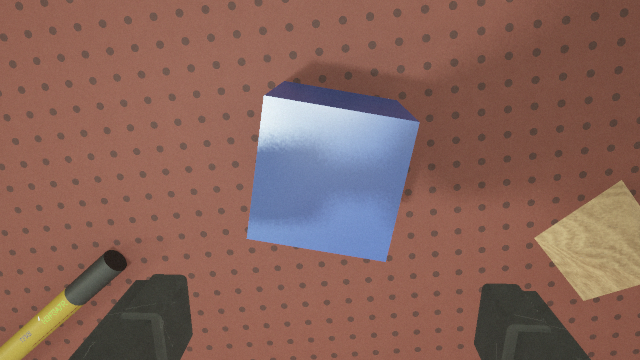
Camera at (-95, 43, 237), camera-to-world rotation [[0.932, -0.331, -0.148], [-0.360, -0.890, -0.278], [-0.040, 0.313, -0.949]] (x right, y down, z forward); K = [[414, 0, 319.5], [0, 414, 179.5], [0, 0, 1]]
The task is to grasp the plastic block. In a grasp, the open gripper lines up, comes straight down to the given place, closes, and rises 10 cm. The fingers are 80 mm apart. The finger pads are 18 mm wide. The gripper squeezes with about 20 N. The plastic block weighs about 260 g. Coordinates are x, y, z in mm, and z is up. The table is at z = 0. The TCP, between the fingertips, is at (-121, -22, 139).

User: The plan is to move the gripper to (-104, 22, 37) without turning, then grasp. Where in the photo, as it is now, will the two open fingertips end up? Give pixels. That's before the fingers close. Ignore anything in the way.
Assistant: (252, 92) and (420, 94)

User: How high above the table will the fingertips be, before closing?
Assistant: 37 mm

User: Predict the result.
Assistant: It's held firmly, and lifts cleanly.
